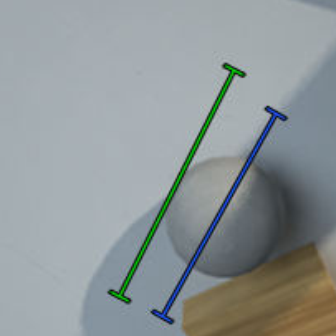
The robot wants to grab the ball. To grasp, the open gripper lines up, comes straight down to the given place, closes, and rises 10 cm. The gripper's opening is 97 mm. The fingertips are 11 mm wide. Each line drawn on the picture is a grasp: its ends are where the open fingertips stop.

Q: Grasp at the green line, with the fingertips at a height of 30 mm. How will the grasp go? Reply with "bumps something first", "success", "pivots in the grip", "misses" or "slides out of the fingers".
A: slides out of the fingers
